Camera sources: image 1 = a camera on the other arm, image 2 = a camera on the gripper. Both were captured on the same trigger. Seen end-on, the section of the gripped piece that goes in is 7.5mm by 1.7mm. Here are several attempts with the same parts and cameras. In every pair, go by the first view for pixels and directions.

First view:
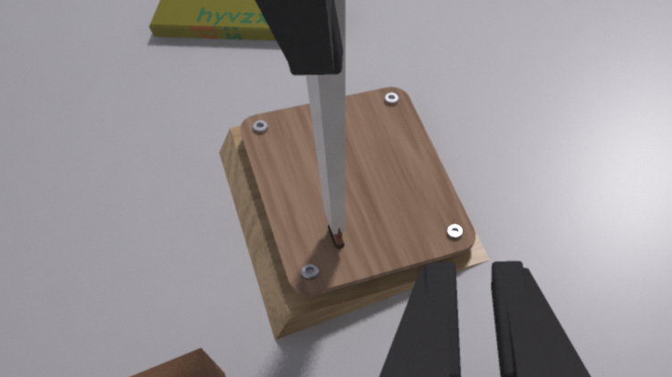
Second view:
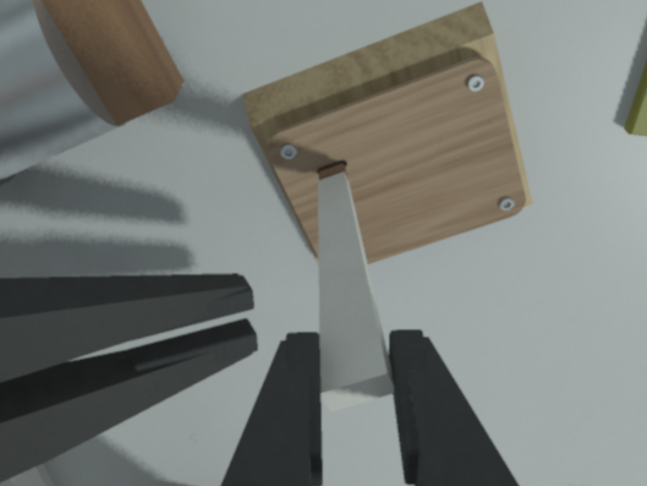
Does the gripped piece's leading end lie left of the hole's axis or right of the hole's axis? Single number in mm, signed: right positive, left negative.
0.0
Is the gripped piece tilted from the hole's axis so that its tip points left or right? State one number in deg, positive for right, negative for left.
0
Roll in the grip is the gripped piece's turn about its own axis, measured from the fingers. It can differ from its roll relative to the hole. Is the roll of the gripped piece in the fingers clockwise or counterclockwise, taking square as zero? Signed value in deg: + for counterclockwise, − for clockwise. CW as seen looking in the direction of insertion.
20
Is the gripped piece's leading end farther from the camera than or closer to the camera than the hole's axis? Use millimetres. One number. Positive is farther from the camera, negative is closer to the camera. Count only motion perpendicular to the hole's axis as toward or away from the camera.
-0.1
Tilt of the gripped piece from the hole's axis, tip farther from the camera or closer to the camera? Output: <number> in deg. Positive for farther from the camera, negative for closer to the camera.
0
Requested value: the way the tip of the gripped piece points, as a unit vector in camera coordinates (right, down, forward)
[-0.10, 0.54, 0.84]

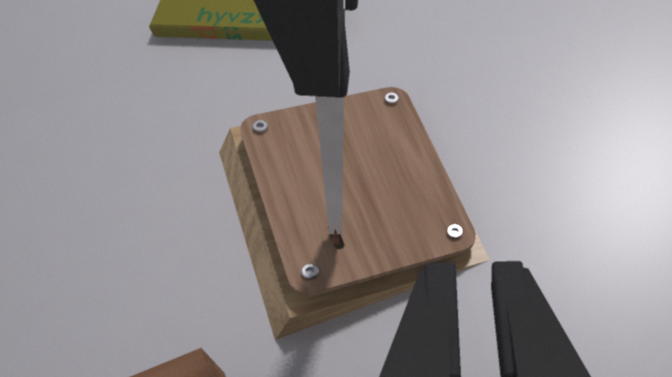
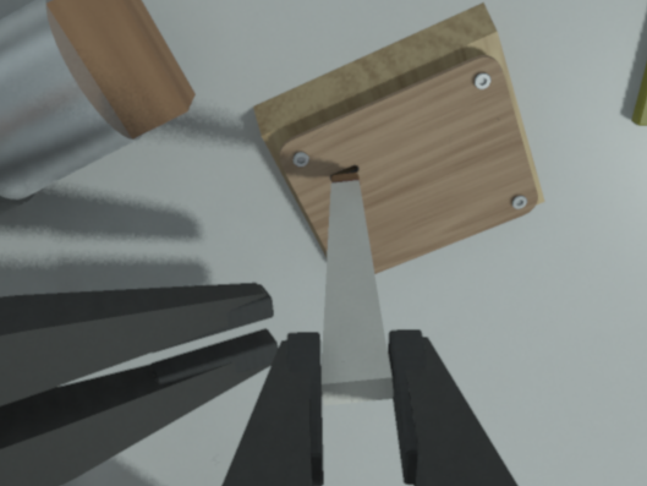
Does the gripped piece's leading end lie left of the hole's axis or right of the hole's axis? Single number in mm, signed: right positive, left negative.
0.0
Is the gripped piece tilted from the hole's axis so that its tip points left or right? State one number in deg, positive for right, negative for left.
-1
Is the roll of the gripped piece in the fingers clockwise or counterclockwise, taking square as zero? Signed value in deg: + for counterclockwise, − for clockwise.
6
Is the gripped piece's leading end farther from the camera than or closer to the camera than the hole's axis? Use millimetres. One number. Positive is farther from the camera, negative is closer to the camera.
0.0
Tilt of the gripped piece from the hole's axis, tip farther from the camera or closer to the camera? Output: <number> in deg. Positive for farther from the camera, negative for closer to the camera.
4
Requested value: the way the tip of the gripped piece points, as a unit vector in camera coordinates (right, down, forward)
[-0.13, 0.47, 0.87]

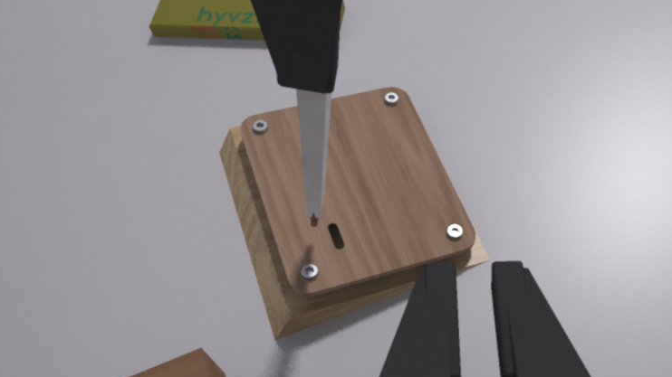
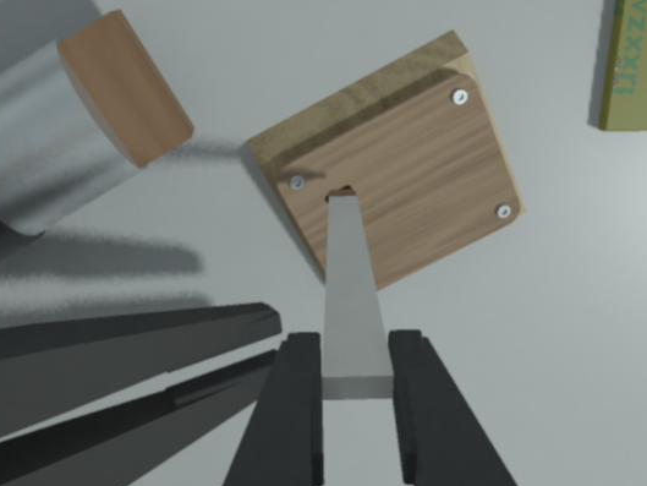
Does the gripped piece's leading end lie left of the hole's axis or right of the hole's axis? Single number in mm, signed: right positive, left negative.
-4.4
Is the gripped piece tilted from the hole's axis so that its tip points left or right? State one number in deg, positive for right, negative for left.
-3
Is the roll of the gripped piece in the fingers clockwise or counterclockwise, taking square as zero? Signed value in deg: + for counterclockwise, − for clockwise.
0
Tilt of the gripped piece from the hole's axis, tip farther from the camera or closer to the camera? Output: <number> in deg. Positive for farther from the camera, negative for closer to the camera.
9
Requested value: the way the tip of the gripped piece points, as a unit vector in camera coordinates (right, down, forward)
[-0.18, 0.40, 0.90]

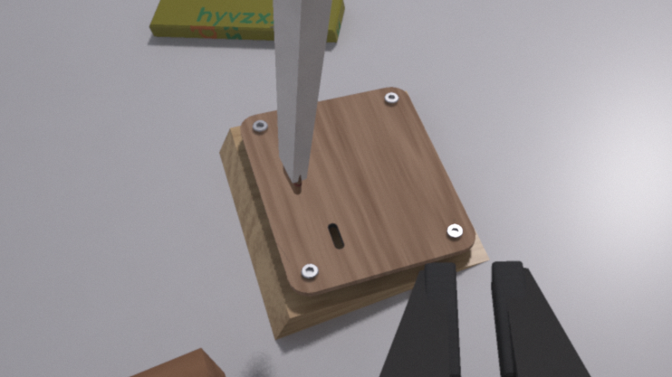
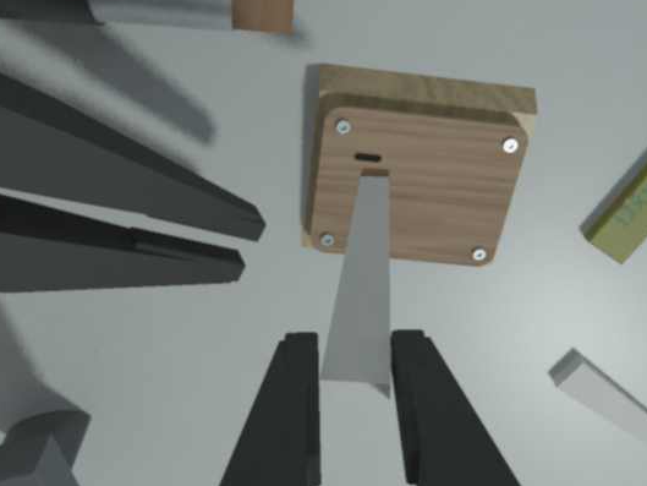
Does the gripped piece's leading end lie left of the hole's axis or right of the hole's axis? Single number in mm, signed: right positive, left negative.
-8.7
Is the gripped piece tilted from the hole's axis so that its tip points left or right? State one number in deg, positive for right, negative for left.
-6
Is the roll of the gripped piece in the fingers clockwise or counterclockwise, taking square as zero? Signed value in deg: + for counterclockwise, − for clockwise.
0
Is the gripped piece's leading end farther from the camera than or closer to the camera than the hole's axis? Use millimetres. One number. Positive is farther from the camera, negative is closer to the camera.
-2.6
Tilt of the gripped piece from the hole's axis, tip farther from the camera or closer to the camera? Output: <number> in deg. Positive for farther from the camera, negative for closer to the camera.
5
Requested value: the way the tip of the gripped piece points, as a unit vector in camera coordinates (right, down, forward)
[-0.23, 0.47, 0.85]
